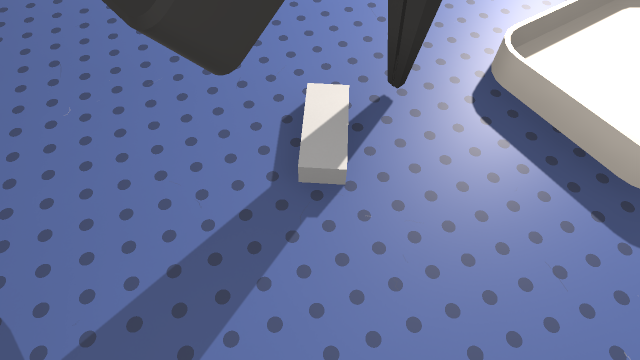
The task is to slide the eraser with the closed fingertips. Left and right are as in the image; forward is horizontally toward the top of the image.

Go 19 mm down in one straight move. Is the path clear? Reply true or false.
false
